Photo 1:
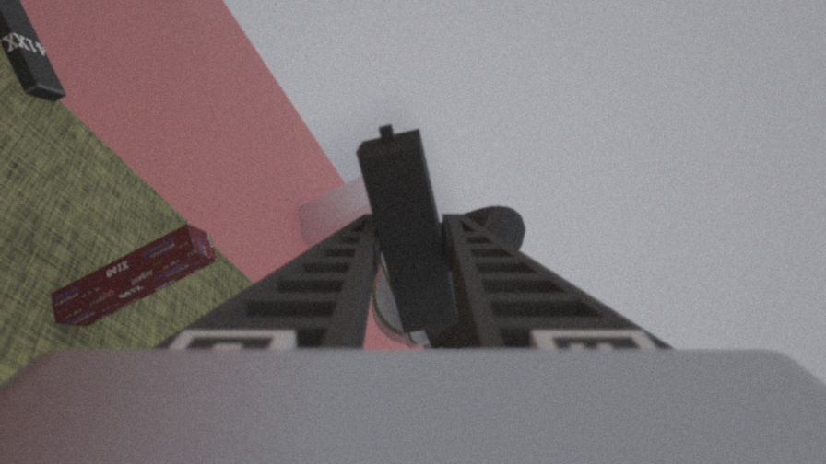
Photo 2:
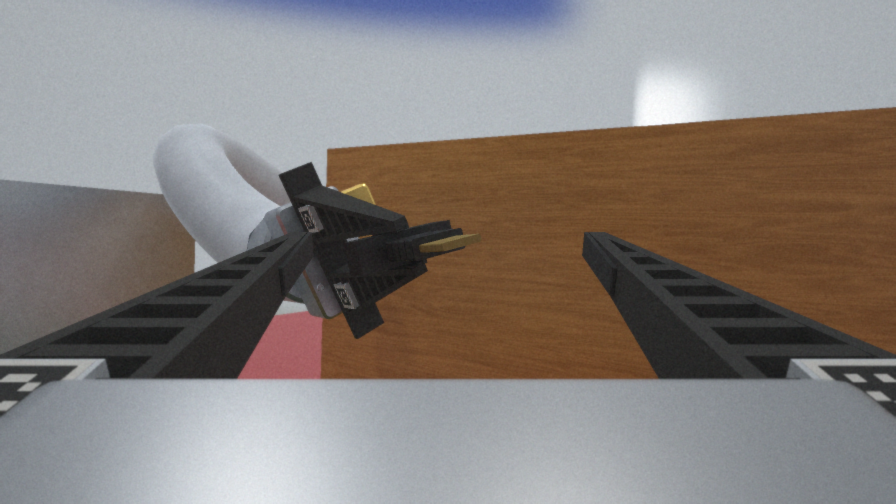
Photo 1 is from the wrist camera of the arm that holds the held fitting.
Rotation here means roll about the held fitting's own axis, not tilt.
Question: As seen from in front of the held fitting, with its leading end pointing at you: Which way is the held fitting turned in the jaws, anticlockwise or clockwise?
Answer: Clockwise
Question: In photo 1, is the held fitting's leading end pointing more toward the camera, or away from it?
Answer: Away
